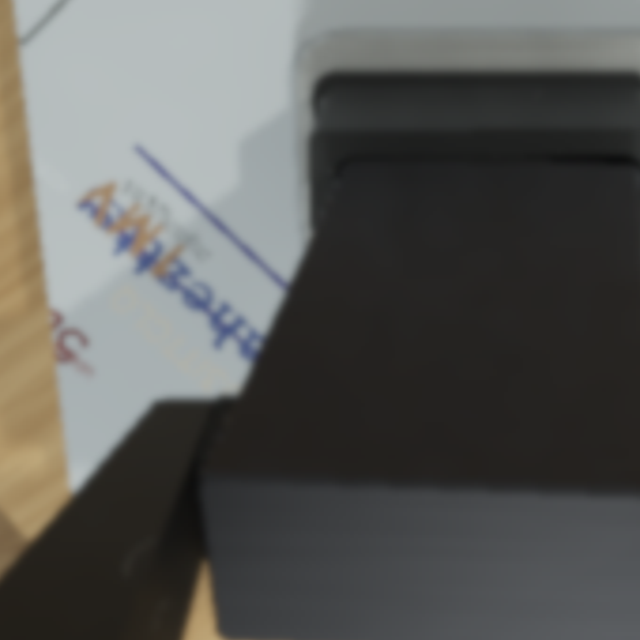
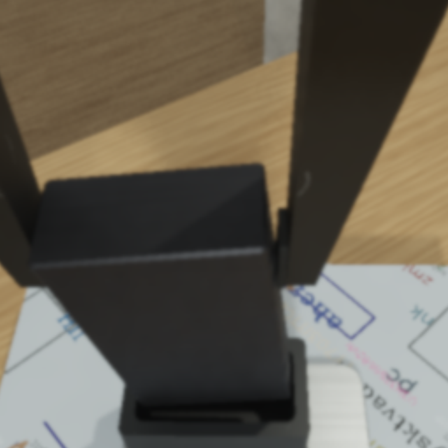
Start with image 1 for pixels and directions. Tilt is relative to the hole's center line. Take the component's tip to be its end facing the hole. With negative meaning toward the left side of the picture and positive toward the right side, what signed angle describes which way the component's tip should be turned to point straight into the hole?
-7°

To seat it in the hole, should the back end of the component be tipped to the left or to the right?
right

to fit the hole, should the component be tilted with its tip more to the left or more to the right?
left

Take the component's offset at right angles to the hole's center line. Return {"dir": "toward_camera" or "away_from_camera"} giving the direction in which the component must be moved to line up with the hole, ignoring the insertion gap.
{"dir": "away_from_camera"}

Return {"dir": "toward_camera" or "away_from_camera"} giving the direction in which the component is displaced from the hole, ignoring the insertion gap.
{"dir": "toward_camera"}

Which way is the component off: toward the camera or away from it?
Toward the camera, 2.6 mm.

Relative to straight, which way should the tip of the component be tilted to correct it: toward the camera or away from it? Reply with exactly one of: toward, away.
away

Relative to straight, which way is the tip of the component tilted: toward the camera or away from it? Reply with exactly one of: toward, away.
toward
